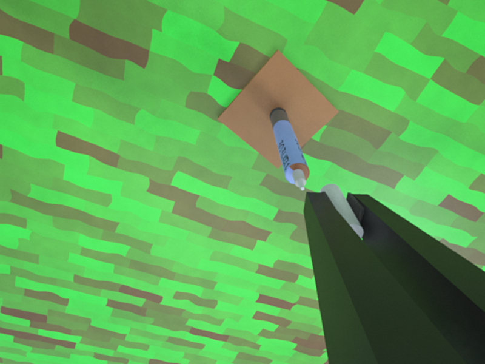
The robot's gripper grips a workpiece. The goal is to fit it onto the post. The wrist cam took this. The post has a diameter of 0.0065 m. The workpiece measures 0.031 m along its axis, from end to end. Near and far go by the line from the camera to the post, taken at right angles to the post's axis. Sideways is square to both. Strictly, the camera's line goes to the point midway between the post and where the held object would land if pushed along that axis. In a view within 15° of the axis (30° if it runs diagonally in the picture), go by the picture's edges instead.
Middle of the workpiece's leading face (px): [329, 192]
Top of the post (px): [302, 188]
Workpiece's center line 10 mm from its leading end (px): [335, 204]
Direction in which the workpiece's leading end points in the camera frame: [-0.02, -0.51, 0.86]
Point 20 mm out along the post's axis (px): [310, 211]
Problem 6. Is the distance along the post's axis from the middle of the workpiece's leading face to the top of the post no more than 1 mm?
No
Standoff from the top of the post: 11.8 mm
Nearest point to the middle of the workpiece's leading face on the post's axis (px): [306, 201]
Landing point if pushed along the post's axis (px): [323, 179]
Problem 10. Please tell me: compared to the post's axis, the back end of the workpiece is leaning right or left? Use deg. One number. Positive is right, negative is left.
1
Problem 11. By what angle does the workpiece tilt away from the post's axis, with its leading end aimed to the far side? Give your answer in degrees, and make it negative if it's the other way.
0
